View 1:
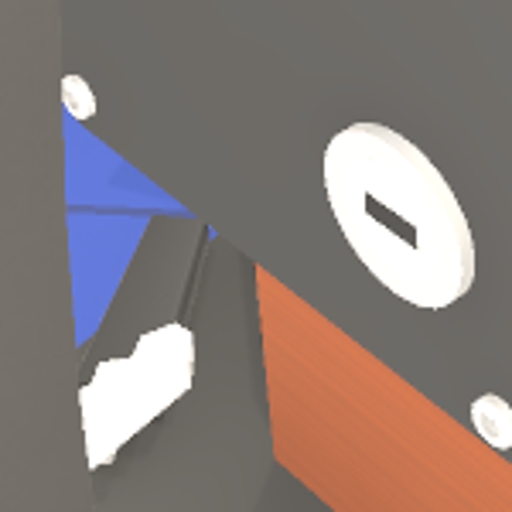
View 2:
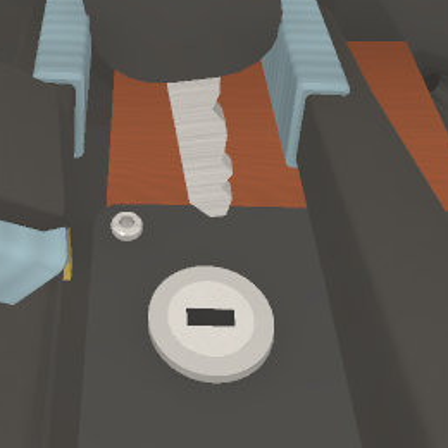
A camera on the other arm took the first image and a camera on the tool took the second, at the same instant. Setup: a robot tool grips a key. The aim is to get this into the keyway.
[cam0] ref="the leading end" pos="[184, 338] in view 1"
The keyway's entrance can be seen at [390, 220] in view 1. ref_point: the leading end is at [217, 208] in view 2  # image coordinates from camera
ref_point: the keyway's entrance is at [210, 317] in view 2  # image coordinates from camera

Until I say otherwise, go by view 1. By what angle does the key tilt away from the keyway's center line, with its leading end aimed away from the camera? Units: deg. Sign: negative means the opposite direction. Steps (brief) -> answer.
If it were straight, the key would be seen about 68° from end-on
It's seen about 62° from end-on
Its rear end leans 68 - 62 = 6° toward the camera, so its leading end points away from the camera
Final answer: 6
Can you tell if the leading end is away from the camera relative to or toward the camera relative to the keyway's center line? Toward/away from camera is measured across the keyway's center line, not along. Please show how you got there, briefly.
View 1: leading end at [184, 338], keyway at [390, 220]
View 2: leading end at [217, 208], keyway at [210, 317]
Let g be the gap along the axis, d the offset away from view 1's camera, and s the offset downward in view 1
s ≈ -1.0 mm
In view 1 it looks 20.3 mm out along the axis: 0.88 g + 0.48 d = 20.3
In view 2 it looks 0.2 mm across the axis (right is positive): 0.55 d - 0.84 s = 0.2
Solving: g = 23.7 mm, d = -1.2 mm
Final answer: Toward
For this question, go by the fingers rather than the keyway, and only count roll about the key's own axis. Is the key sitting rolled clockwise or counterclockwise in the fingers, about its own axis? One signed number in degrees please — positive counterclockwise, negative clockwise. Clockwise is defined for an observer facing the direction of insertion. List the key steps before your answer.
Across its leading end, its midline runs from [176, 333] to [193, 343]
Square in the fingers, that would run from [176, 333] to [193, 343]
So it's rolled about 0°
Final answer: 0
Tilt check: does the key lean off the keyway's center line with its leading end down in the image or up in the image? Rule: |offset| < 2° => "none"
Up
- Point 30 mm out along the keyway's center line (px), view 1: [129, 387]
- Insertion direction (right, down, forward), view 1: [0.79, -0.46, 0.40]
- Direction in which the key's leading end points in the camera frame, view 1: [0.69, -0.51, 0.51]
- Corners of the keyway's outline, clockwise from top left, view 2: [186, 308], [233, 309], [235, 327], [187, 325]
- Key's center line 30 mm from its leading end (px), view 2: [186, 26]
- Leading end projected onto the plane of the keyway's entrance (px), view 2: [211, 326]
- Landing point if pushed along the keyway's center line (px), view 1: [390, 208]
